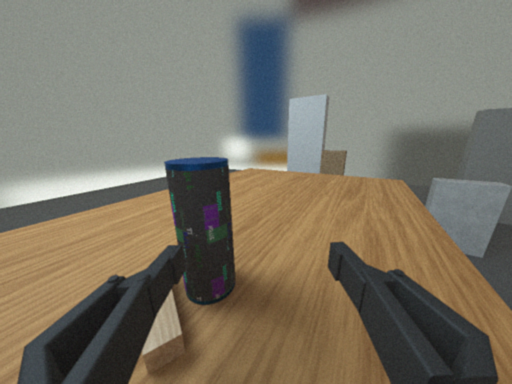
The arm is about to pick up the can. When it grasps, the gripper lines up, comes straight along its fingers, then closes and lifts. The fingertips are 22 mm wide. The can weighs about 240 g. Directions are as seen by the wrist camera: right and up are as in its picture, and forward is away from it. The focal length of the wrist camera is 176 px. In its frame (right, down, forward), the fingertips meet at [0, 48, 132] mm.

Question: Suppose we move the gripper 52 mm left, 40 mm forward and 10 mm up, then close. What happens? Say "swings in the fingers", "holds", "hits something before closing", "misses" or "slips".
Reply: holds

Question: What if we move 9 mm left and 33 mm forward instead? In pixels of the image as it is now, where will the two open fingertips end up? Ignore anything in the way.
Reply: [188, 244] and [303, 242]

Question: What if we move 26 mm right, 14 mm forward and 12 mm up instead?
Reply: [222, 237] and [353, 234]
